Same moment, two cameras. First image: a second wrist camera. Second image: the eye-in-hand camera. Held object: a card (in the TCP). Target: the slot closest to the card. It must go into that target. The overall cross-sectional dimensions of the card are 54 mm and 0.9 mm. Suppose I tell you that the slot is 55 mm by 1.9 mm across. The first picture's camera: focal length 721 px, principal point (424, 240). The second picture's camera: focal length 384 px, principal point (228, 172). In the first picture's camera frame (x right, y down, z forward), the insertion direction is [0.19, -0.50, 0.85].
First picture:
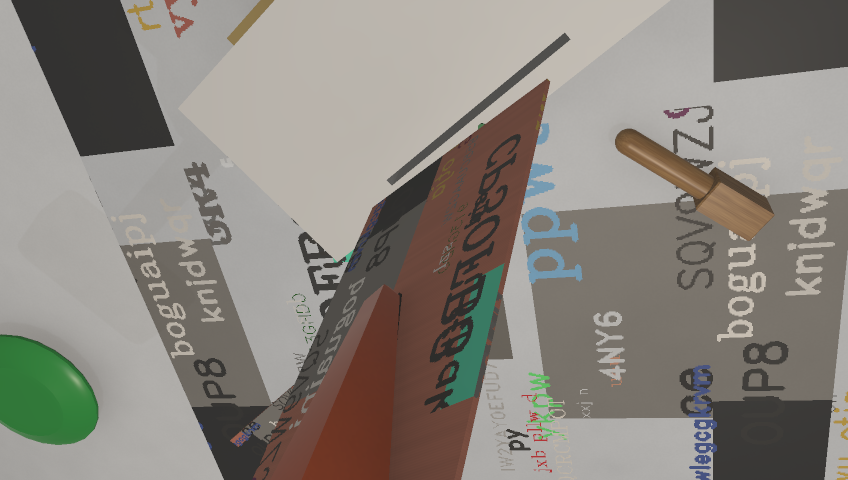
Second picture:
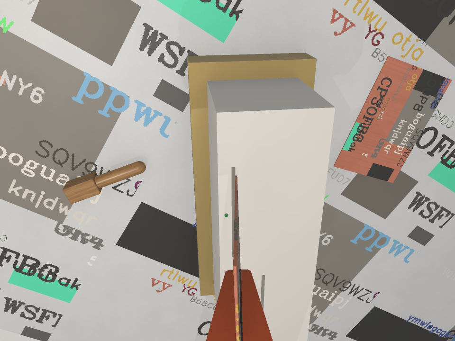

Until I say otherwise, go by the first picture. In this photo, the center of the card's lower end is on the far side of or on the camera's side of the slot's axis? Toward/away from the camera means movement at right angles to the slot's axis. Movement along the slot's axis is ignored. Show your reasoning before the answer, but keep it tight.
The first picture: leading end at (451, 150), slot at (471, 115)
The second picture: leading end at (238, 229), slot at (233, 214)
Let g be the gap along the axis, d the offset away from the first picture's camera, and s the offset to the right in the first picture
s ≈ -1.1 mm
In the first picture it looks 8.4 mm out along the axis: 0.37 g + 0.93 d + 0.01 s = 8.4
In the second picture it looks 7.6 mm out along the axis: 0.55 g - 0.8 d + 0.23 s = 7.6
Solving: g = 17.4 mm, d = 2.1 mm
Answer: Far side
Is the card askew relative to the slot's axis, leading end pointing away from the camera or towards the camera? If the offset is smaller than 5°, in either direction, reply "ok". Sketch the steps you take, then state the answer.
If it were straight, the card would be seen about 25° from end-on
It's seen about 39° from end-on
Its rear end leans 39 - 25 = 14° away from the camera, so its leading end points towards the camera
Answer: Towards
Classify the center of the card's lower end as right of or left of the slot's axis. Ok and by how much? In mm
1.1 mm left
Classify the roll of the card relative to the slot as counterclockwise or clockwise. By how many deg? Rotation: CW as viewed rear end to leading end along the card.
1° counterclockwise
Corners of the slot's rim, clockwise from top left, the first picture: (387, 179), (563, 33), (569, 40), (392, 184)
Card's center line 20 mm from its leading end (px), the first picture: (429, 213)
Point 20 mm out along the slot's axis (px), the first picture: (458, 149)
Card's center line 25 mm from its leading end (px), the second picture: (238, 253)
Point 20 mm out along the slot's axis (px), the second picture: (239, 237)
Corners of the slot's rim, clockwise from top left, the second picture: (231, 167), (235, 167), (235, 255), (231, 256)
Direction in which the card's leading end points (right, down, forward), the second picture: [0.02, -0.25, 0.97]
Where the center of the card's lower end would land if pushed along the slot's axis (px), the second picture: (233, 210)
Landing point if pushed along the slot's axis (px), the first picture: (463, 121)
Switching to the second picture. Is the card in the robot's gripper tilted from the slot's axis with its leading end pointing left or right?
Right
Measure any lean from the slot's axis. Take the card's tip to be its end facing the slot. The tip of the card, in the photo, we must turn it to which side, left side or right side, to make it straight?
left
